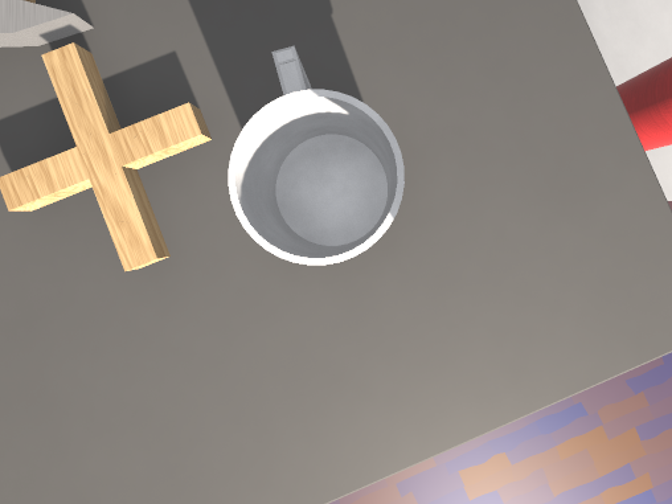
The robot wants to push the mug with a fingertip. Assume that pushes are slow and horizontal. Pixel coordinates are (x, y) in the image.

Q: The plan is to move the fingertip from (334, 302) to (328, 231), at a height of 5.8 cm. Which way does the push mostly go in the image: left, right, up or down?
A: up

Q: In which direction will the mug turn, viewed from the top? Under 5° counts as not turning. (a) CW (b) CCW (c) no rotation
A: c
